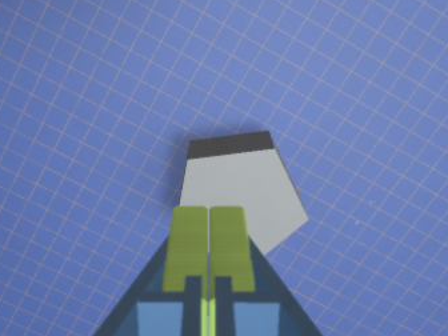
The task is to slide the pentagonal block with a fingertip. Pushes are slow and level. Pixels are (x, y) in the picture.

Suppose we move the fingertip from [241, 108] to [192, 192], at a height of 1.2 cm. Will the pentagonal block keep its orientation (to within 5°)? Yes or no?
No
